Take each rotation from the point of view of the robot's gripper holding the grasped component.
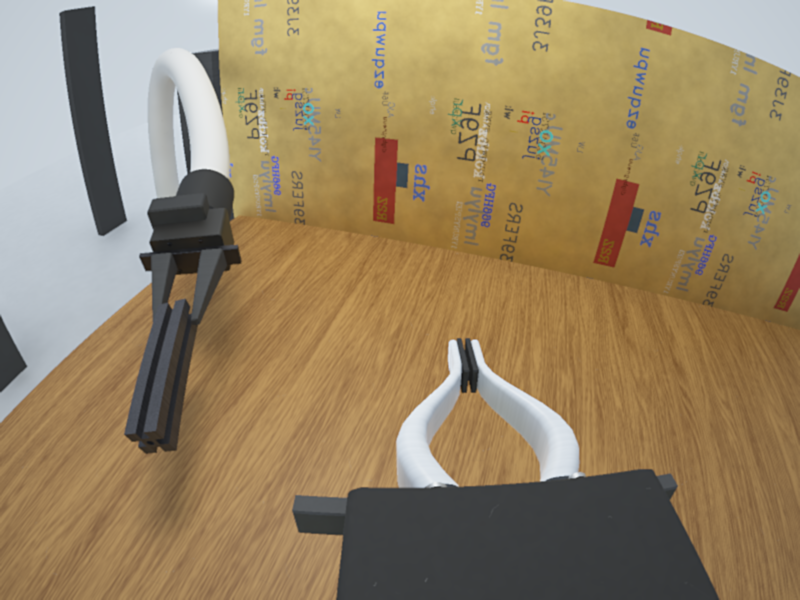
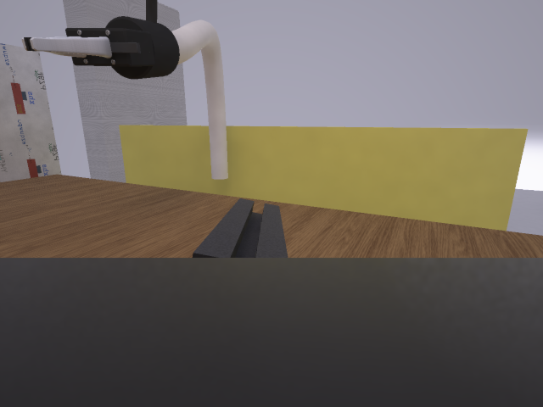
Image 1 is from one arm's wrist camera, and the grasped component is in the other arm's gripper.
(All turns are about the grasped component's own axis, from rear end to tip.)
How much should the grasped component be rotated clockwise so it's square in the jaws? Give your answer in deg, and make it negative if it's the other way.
-11
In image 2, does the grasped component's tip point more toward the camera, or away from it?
away
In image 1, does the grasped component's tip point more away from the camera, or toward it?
toward
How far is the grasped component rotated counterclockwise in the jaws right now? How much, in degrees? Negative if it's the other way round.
-11
